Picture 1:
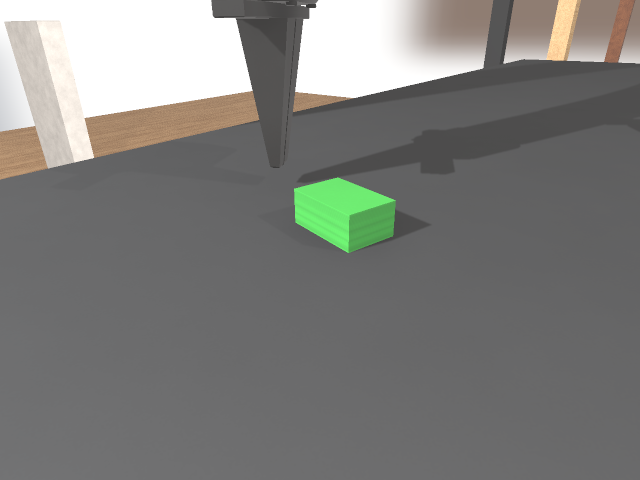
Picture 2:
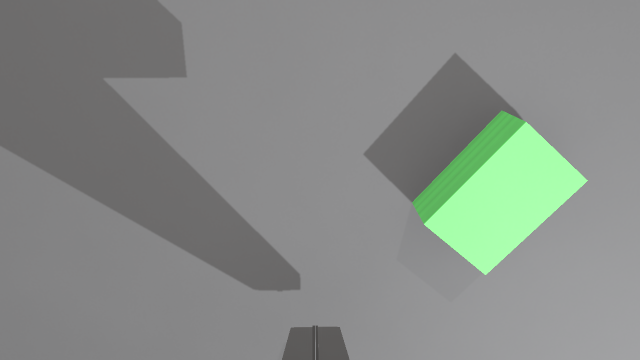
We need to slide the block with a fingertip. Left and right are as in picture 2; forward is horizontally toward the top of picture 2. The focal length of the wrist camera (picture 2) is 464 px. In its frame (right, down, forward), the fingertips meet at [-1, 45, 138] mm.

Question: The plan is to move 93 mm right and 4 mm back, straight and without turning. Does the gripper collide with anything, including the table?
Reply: No.
